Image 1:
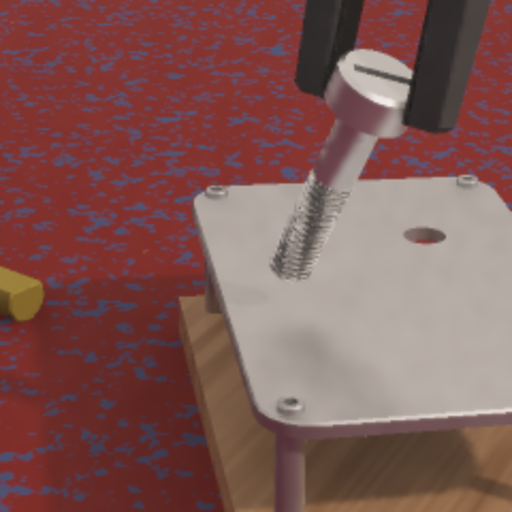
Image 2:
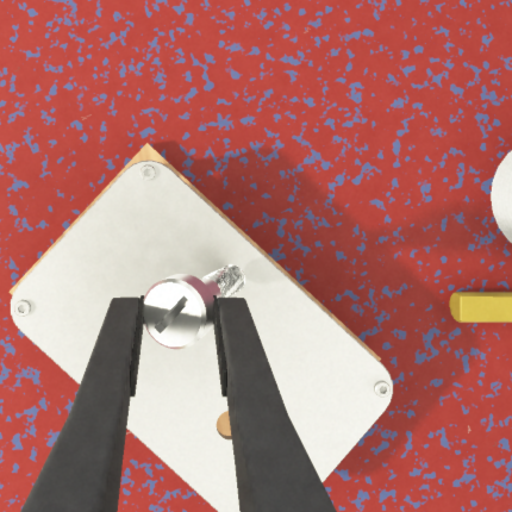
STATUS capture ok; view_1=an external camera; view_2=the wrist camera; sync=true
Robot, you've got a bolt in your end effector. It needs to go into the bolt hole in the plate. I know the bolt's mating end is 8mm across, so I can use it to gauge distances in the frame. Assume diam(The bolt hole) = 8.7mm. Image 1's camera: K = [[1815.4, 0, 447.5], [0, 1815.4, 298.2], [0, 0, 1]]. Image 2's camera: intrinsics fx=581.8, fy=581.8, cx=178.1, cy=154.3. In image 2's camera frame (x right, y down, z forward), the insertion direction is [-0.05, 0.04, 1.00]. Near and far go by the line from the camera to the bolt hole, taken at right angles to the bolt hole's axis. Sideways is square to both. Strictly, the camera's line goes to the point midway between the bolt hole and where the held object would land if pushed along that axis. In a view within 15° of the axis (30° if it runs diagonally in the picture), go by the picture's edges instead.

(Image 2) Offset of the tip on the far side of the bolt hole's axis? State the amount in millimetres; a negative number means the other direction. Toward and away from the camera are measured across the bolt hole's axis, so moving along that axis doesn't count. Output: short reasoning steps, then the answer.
Image 2: tip at (232, 278), bolt hole at (230, 425)
Image 1: tip at (288, 269), bolt hole at (424, 235)
Let g be the gap along the axis, d the offset away from image 2's camera, and s the offset to the right in image 2
s ≈ 18.0 mm
In image 2 it looks -35.7 mm out along the axis: 0.41 g + 0.91 d - 0.11 s = -35.7
In image 1 it looks -7.2 mm out along the axis: 0.92 g + 0.38 d + 0.06 s = -7.2
Solving: g = 7.7 mm, d = -40.5 mm
Answer: -40.5
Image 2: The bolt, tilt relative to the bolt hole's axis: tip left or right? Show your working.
Tip at (232, 278)
30 mm back along its center line: (195, 300)
If it were straight, that would be at (250, 300)
The difference has a component of 49.7 px left
At about 4.24 px/mm, that's 49.7 / 4.24 = 11.7 mm
Its back end leans asin(11.7 / 30) = 23° that way, so its tip points right
Answer: Right
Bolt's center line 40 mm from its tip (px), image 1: (373, 95)
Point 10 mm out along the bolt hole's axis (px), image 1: (426, 188)
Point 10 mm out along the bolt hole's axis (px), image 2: (235, 440)
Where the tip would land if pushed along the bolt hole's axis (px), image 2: (229, 273)
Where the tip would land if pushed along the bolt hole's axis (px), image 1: (287, 308)
